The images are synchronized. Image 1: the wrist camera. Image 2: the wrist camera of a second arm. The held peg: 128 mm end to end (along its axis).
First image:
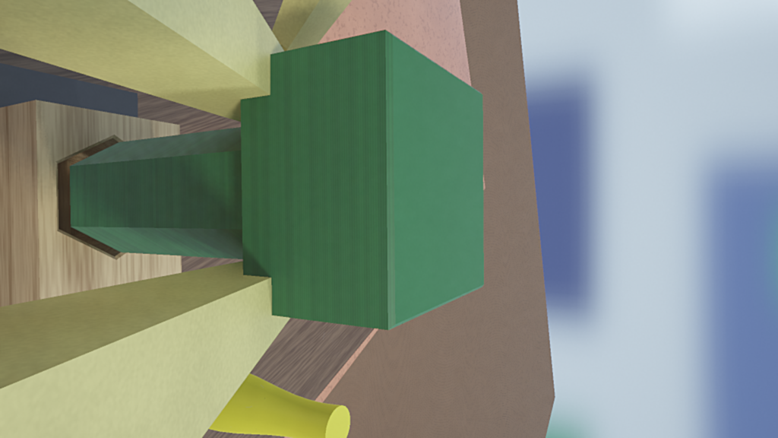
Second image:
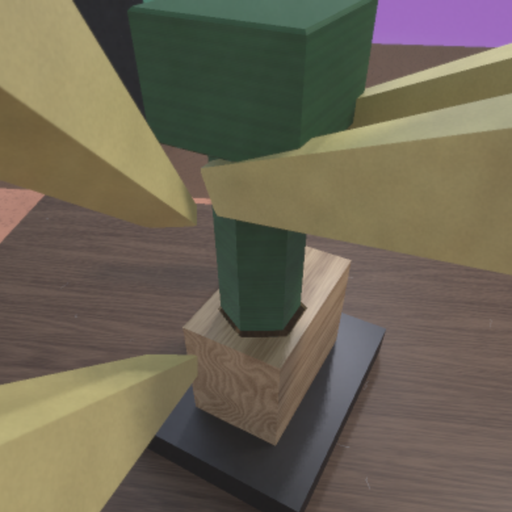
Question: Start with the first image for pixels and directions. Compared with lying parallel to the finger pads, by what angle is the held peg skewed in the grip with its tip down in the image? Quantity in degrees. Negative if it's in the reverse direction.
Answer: 1
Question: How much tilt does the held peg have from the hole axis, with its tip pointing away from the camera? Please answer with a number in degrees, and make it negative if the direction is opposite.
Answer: 0
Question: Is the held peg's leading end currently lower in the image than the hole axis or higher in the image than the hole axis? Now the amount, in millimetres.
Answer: 0.1 mm lower
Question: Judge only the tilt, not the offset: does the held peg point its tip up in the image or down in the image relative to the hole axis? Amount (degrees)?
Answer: 0°
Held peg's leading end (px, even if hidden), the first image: (118, 197)
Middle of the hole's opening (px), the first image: (115, 197)
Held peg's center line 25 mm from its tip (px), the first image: (163, 195)
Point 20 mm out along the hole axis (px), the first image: (150, 196)
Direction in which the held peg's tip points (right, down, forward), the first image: [-0.88, 0.00, 0.48]
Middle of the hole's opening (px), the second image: (262, 308)
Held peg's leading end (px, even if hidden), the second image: (260, 307)
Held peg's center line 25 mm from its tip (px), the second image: (260, 268)
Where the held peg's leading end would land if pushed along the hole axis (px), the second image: (260, 307)
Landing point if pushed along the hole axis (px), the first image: (118, 197)
